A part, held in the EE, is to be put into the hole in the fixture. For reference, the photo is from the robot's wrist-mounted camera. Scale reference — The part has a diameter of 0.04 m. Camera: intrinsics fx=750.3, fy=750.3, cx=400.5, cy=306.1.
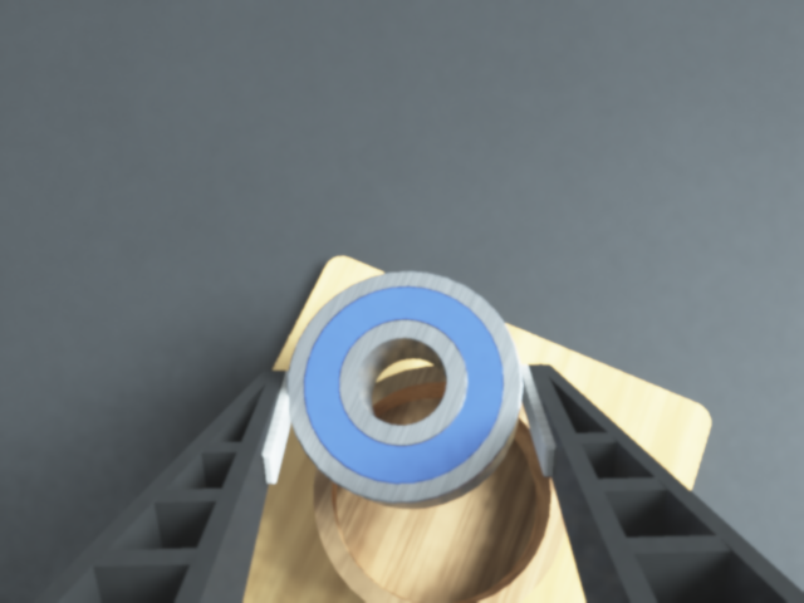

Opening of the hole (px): (441, 489)
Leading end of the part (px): (411, 398)
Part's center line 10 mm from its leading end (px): (405, 387)
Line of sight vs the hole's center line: 7°
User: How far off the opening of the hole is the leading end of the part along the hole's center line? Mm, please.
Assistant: Unclear when looking along the axis: roughly 0 to 12 mm. A side view would help.
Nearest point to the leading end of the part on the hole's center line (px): (443, 487)
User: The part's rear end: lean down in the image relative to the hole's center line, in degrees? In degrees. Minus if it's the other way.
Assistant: 0
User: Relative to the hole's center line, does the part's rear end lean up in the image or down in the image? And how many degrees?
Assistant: 0°
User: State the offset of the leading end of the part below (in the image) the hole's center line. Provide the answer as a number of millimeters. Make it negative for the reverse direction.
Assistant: -16.2
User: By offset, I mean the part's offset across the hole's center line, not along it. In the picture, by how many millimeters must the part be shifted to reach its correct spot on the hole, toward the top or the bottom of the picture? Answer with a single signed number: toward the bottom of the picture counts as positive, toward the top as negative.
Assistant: +16.2 mm
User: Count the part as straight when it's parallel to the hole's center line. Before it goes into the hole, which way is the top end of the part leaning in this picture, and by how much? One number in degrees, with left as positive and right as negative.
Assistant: 8°
